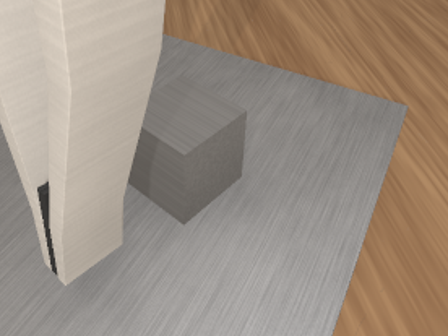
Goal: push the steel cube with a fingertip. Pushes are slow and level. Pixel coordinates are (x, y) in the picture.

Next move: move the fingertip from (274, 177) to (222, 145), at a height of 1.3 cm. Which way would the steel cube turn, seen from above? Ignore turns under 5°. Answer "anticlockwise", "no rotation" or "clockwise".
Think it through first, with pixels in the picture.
In the picture, it goes mostly left.
The center of mass is at (183, 145). Projected to the push's height, it's at (182, 152).
The push's line passes above the center of mass.
Pushing left, above the center of mass, turns it counterclockwise.
Answer: anticlockwise
